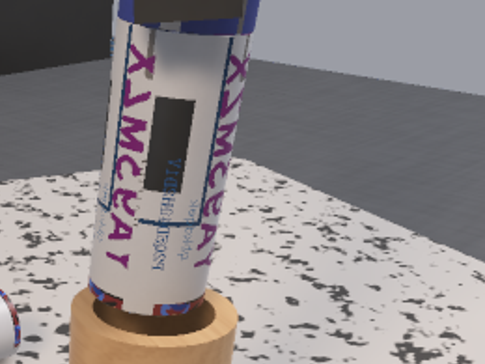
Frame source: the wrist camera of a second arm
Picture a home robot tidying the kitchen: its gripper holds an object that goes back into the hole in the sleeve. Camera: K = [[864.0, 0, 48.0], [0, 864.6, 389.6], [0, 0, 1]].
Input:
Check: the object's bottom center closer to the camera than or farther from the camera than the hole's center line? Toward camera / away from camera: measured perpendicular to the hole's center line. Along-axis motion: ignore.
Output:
farther
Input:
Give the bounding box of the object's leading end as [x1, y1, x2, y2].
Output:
[87, 267, 203, 317]
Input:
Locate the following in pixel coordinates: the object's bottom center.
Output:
(145, 291)
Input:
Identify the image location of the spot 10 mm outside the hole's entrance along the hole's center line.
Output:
(158, 255)
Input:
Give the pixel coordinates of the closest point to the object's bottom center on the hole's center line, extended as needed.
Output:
(154, 299)
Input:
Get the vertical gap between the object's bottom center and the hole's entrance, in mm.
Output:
1.8
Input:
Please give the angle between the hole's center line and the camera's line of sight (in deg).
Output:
66
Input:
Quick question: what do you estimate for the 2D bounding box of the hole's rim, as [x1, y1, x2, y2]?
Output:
[92, 284, 215, 336]
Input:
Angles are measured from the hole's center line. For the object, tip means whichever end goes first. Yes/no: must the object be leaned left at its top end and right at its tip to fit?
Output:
yes
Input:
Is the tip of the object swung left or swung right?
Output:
It's swung left.
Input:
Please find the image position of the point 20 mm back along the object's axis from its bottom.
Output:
(161, 182)
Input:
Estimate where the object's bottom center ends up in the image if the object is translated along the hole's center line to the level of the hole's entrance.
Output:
(144, 300)
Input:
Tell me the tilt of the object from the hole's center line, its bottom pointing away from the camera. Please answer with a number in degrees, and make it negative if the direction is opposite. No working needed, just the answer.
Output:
1
